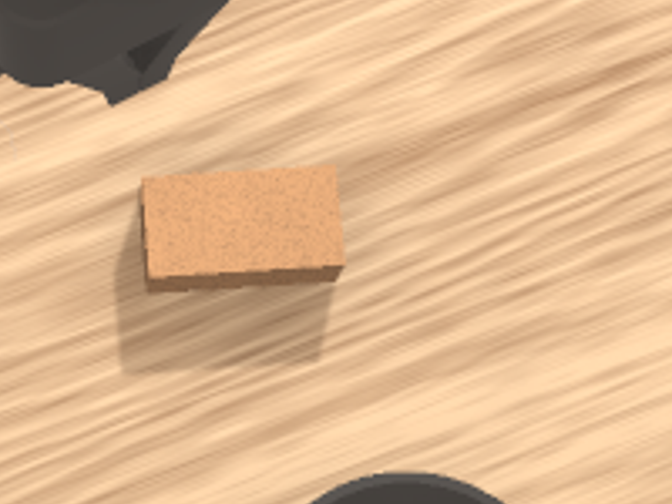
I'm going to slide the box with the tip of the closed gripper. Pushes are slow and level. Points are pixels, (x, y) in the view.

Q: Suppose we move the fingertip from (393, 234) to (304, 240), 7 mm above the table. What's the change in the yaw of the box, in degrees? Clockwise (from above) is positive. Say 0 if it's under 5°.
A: 0
